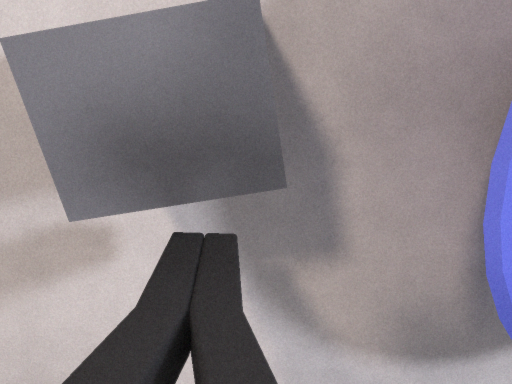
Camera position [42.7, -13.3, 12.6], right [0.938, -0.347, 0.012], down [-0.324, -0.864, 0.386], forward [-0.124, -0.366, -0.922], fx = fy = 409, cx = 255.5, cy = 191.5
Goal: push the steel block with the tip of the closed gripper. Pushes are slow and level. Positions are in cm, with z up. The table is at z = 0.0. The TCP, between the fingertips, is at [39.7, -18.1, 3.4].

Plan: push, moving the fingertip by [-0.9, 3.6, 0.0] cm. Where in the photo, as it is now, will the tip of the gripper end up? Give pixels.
[106, 138]

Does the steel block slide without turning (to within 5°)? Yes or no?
No
